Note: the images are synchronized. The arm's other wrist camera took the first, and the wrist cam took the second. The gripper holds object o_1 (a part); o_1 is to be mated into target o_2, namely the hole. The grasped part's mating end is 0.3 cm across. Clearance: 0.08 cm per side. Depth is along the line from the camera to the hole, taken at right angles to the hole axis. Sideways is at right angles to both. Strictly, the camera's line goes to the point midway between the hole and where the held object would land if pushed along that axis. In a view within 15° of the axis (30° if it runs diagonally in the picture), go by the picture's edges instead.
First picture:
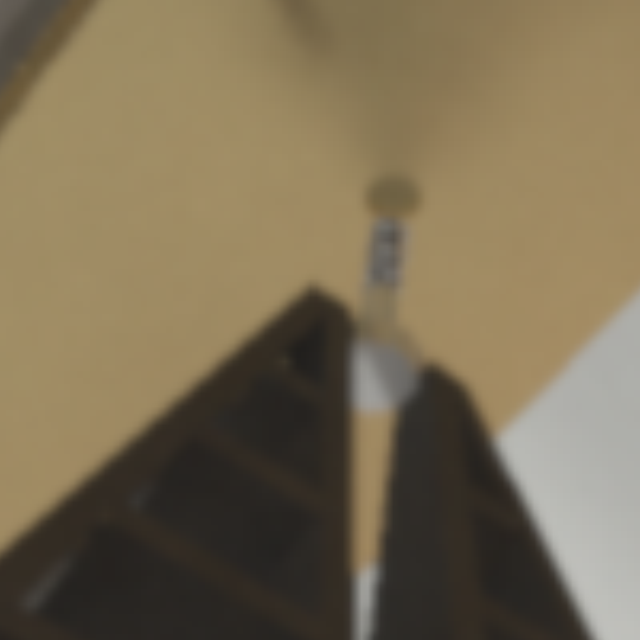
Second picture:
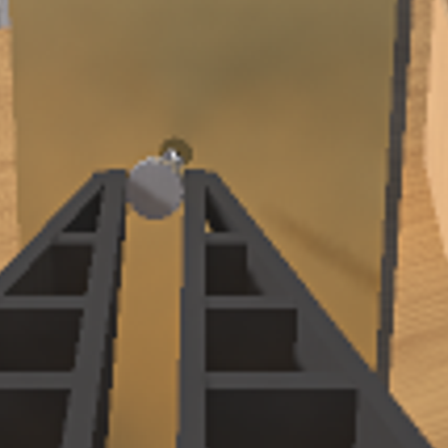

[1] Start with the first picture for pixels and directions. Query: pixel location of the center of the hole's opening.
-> [392, 198]
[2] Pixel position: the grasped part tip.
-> [390, 229]
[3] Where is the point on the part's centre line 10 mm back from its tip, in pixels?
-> [378, 315]
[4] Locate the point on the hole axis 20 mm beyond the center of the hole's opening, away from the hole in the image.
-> [393, 353]
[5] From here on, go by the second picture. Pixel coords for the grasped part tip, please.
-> [171, 161]
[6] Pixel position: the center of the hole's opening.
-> [175, 154]
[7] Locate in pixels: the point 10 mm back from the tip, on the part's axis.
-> [161, 178]
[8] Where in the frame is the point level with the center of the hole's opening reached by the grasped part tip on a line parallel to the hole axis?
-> [175, 151]
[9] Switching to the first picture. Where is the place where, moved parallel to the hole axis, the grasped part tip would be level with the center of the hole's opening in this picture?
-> [390, 201]
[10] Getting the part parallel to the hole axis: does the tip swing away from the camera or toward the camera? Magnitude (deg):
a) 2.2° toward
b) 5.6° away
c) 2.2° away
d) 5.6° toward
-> b
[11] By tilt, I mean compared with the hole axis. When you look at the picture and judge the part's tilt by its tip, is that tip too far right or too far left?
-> The tip is too far right.
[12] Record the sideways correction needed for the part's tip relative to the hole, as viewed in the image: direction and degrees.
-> Left, 5.1°
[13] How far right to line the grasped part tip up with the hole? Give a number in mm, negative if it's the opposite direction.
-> 0
